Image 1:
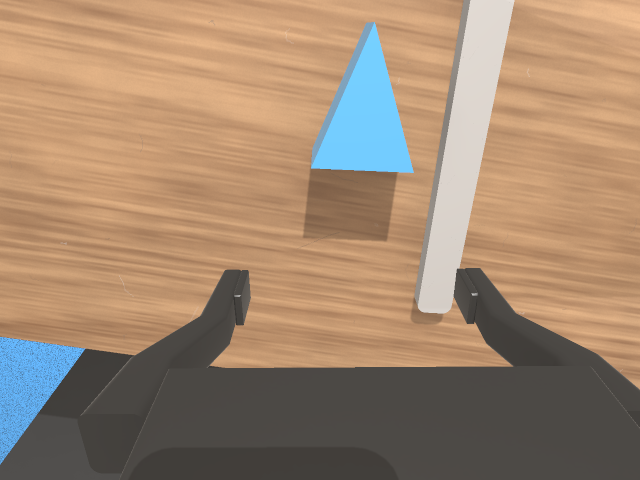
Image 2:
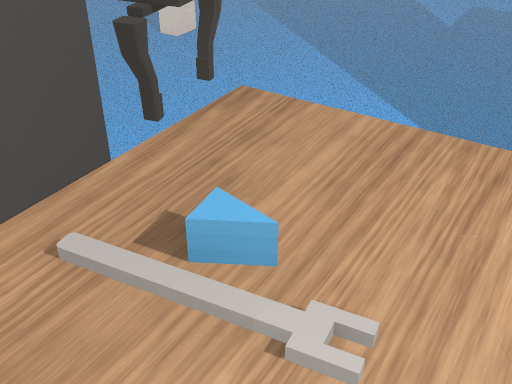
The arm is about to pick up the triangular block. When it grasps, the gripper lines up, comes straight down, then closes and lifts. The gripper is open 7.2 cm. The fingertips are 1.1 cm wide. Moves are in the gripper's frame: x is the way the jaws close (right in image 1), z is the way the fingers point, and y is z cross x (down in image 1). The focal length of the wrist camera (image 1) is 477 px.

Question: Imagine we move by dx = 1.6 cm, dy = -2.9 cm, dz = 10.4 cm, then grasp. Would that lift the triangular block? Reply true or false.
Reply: true
